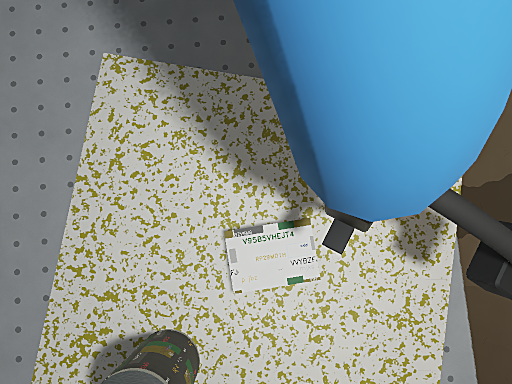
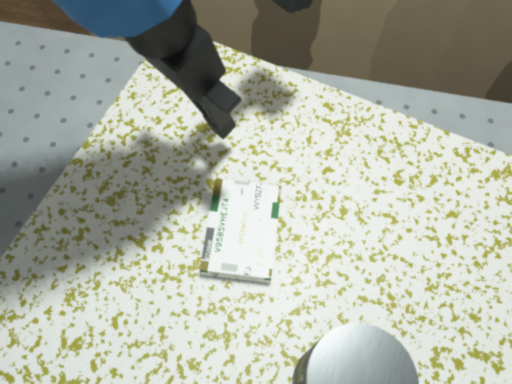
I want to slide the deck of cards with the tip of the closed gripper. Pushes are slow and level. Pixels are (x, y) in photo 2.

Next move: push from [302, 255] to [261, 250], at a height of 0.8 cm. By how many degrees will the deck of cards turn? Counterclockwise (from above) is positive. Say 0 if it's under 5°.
-19
